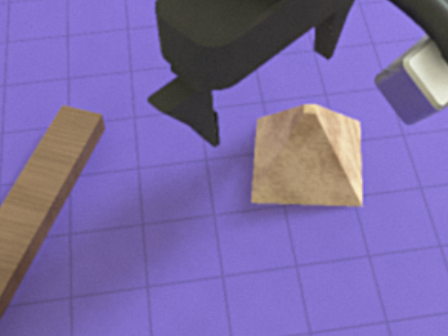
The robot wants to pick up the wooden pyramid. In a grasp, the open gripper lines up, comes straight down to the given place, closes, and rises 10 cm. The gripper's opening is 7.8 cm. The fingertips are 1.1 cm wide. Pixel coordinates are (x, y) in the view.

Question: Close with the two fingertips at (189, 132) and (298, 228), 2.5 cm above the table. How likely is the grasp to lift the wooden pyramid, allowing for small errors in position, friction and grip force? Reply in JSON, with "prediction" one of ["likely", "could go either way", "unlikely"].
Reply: {"prediction": "unlikely"}
